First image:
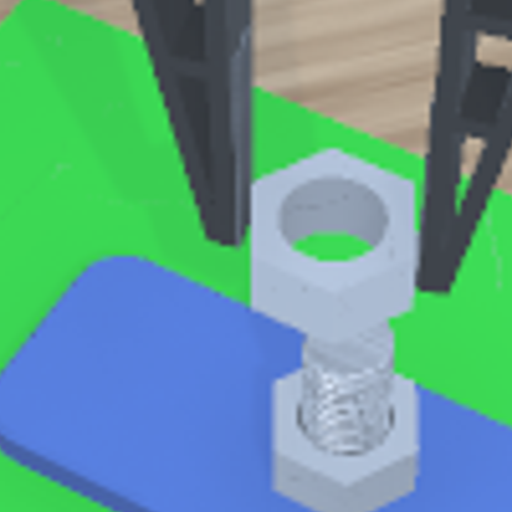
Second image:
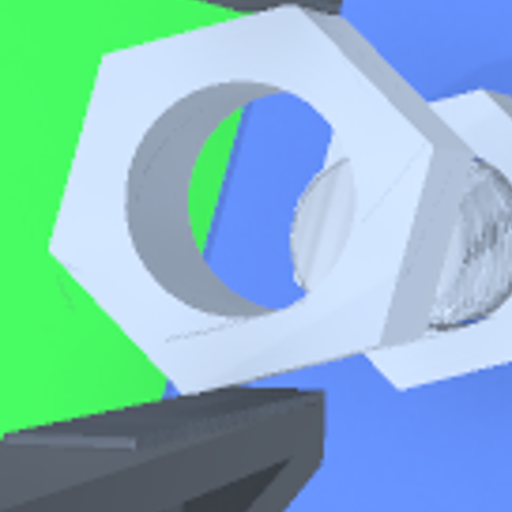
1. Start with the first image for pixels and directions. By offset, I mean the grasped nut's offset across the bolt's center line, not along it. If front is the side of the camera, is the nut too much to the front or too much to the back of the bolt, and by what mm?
Too much to the front, 0.6 mm.
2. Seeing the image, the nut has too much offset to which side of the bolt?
The left
